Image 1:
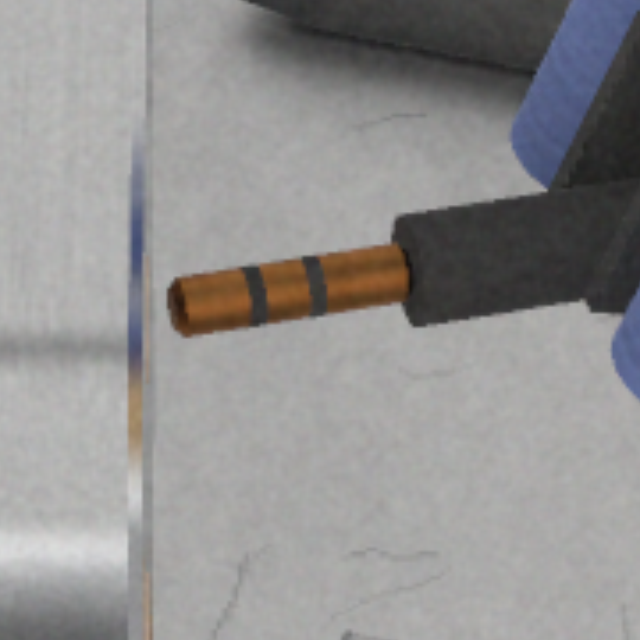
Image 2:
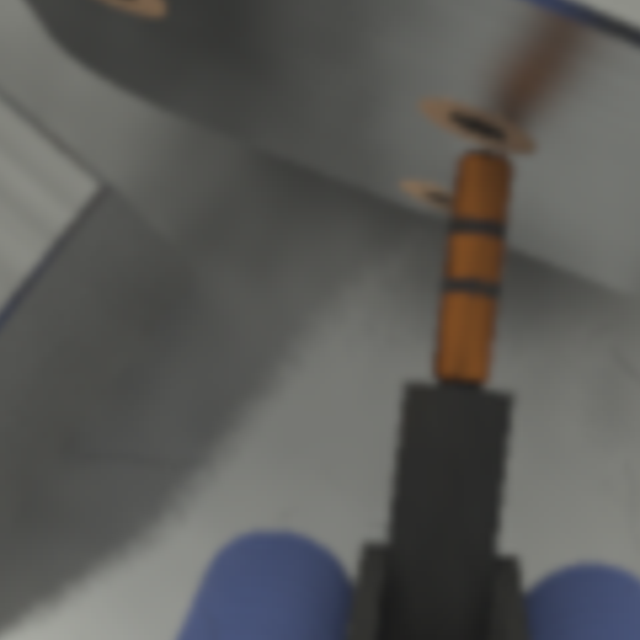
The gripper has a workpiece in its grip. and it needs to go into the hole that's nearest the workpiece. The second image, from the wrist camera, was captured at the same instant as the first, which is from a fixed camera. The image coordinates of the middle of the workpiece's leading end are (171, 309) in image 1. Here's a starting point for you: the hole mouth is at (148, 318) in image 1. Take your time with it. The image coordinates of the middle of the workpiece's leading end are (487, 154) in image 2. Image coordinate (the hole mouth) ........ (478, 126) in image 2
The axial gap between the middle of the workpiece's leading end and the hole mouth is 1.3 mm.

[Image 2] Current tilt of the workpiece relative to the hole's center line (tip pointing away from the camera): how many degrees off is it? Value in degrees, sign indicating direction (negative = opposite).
-1
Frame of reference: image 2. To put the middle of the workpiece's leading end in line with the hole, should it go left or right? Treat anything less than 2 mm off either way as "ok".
ok
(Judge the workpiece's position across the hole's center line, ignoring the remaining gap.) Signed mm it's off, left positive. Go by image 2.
-1.1 mm
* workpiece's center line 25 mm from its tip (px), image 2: (439, 574)
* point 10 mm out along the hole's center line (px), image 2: (416, 281)
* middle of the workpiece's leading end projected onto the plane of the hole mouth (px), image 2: (495, 134)
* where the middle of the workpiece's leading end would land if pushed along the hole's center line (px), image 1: (148, 308)
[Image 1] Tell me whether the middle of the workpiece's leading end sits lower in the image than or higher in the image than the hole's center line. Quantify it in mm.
higher, 0.5 mm
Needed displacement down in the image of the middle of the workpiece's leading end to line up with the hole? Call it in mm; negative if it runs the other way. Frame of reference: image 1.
+0.5
